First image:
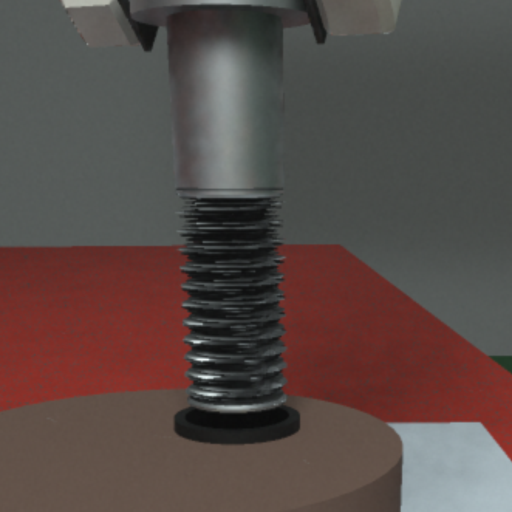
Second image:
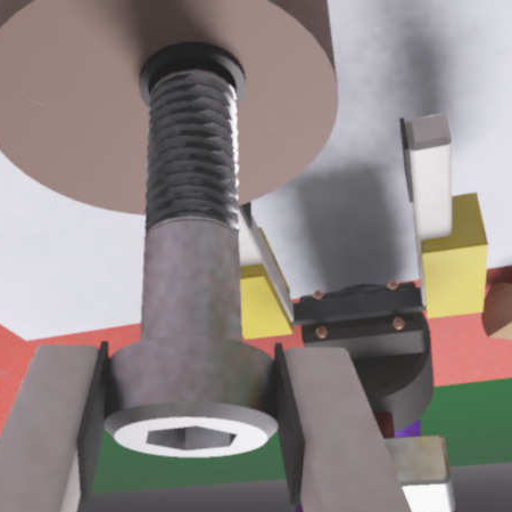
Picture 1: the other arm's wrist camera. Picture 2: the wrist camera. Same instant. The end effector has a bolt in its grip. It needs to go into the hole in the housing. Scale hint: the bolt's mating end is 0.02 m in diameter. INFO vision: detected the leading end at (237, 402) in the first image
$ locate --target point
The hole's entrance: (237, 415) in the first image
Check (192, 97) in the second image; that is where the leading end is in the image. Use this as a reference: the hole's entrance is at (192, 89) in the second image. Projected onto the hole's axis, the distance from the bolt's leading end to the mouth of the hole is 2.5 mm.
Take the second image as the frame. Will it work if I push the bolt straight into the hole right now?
Yes. It's lined up and straight, so slide it straight in.
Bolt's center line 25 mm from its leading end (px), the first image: (232, 268)
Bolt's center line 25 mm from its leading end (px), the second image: (191, 188)
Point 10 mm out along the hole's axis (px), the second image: (192, 123)
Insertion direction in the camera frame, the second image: [0.02, -0.89, 0.46]
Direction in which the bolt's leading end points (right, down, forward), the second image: [0.01, -0.89, 0.46]
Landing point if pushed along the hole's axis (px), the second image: (192, 89)
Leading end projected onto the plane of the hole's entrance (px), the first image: (237, 415)

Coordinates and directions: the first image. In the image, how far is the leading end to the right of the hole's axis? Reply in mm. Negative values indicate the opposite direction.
0
